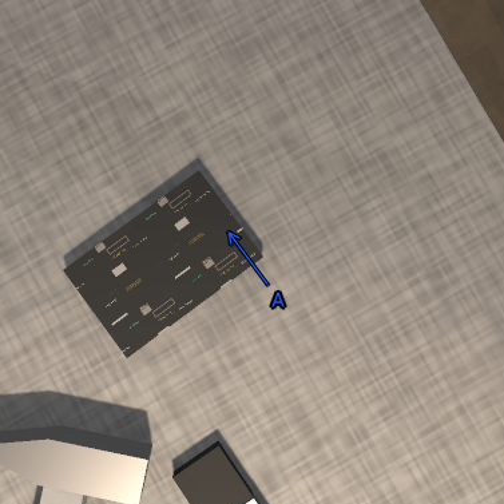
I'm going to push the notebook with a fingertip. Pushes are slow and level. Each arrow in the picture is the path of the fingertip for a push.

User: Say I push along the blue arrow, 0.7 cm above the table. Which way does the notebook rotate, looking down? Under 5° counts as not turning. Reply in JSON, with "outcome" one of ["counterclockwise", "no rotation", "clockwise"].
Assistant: {"outcome": "counterclockwise"}
